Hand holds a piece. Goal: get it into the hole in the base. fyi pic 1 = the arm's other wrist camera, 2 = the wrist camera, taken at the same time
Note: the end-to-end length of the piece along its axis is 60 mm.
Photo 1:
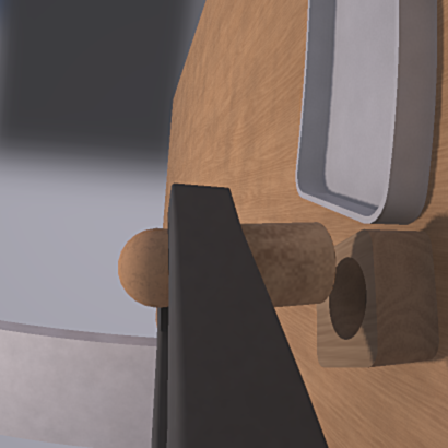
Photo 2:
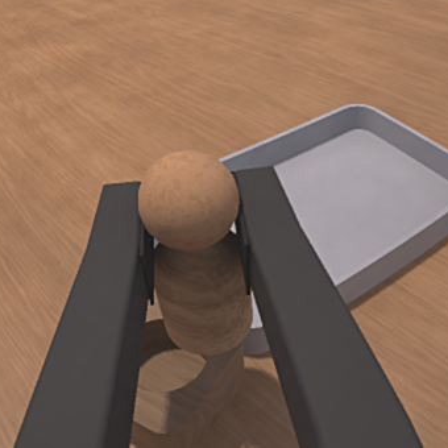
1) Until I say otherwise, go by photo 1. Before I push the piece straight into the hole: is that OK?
No. Tilt the piece's tail end 4.4 degrees toward the top of the picture and 2.3 degrees to the far side, pivoting on its leading end. Move the piece 11.4 mm toward the bottom of the picture and 10.7 mm to the far side. Then push it straight in.
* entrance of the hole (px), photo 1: [346, 298]
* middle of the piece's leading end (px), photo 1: [317, 262]
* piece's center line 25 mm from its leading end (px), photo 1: [239, 266]
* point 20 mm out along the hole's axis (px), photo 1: [291, 298]
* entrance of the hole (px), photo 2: [161, 353]
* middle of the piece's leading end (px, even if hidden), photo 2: [209, 318]
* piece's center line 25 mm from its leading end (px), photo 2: [199, 265]
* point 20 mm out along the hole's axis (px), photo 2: [152, 314]
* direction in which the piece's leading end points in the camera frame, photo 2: [0.14, 0.83, 0.54]
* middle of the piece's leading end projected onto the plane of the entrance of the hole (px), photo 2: [212, 348]
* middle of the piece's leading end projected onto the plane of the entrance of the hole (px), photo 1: [362, 263]
